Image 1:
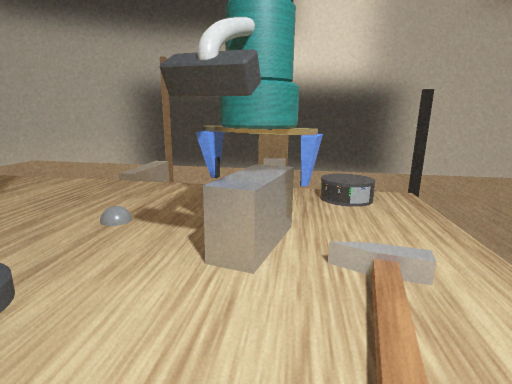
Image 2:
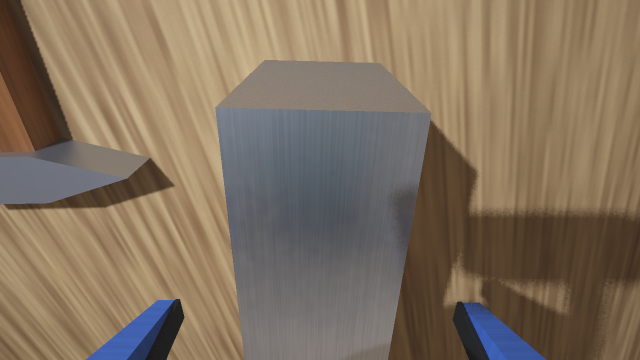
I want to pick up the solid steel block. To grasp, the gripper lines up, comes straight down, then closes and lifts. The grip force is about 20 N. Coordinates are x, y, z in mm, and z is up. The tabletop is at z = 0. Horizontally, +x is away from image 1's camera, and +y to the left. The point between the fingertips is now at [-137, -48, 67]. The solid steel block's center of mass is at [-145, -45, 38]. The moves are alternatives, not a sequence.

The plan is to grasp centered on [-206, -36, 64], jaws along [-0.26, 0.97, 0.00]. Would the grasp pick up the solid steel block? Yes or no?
No

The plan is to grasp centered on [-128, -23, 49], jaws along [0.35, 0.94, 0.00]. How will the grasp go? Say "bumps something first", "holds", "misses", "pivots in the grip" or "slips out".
bumps something first
